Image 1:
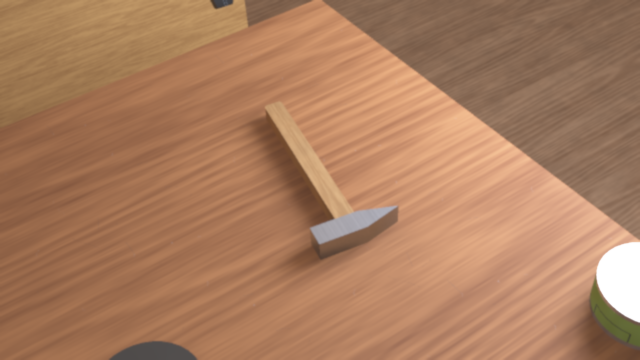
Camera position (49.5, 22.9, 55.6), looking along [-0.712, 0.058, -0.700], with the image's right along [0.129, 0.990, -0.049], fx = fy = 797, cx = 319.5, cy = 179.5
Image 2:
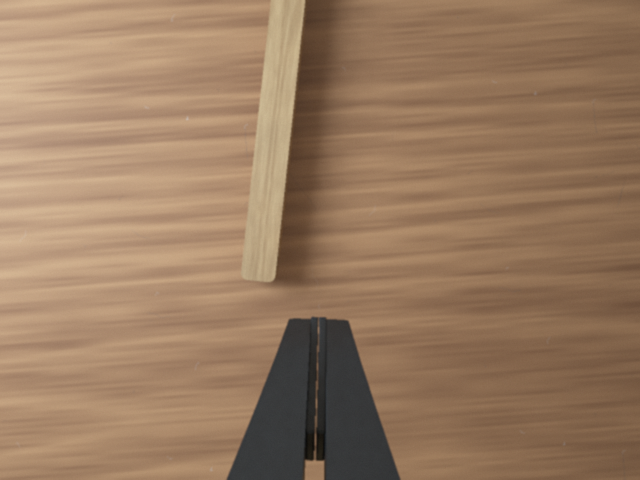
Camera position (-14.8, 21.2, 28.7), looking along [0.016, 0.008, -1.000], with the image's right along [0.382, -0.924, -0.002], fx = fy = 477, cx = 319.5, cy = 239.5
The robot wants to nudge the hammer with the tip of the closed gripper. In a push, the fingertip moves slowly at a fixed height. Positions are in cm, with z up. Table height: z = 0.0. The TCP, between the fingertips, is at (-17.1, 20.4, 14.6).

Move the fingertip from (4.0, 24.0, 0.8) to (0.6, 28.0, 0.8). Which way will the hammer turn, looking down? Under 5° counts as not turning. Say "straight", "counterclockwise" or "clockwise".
straight
